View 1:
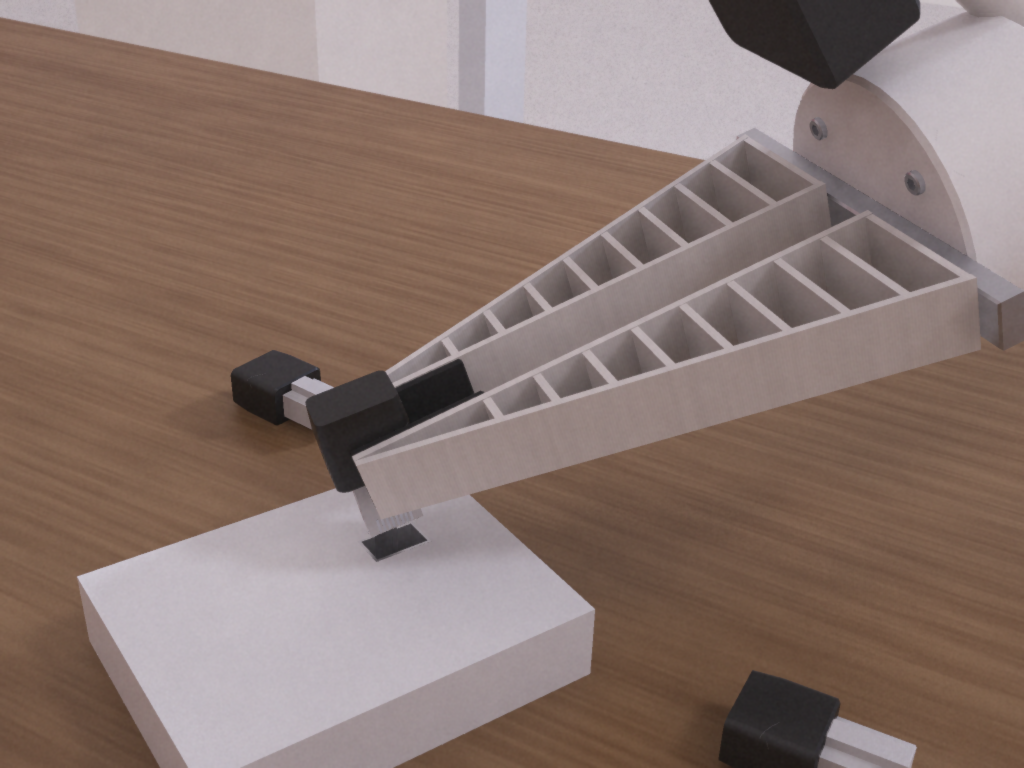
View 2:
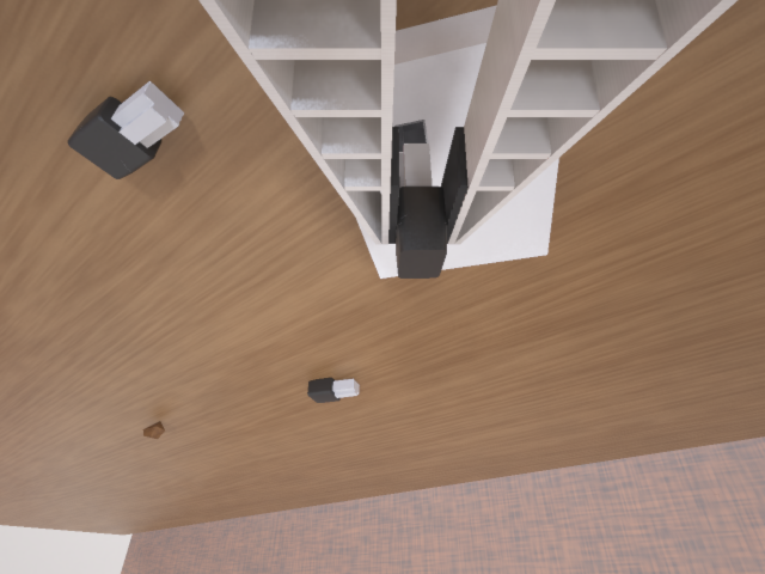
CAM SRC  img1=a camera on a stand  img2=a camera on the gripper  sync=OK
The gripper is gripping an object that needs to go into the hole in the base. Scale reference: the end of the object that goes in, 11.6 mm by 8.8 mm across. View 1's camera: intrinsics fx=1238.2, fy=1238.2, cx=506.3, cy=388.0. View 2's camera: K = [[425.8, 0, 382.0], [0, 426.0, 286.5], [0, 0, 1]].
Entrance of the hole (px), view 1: (394, 541)
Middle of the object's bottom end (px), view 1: (393, 518)
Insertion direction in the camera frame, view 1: [-0.02, 0.86, 0.51]
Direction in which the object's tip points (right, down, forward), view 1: [0.20, 0.79, 0.58]
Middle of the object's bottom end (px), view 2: (414, 157)
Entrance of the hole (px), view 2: (413, 143)
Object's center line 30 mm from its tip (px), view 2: (420, 257)
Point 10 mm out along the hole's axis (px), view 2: (415, 166)
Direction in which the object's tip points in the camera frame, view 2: [-0.02, -0.93, 0.36]
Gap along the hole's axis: 6.1 mm
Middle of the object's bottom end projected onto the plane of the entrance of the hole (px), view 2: (413, 143)
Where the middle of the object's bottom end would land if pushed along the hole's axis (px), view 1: (393, 541)
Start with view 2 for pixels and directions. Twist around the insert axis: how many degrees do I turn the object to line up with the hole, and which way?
13°, counterclockwise
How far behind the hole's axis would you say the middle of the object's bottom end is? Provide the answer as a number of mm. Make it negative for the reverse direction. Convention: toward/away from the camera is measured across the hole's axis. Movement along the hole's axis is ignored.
+0.2
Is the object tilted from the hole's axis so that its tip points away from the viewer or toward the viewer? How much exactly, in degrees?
Toward, 14°
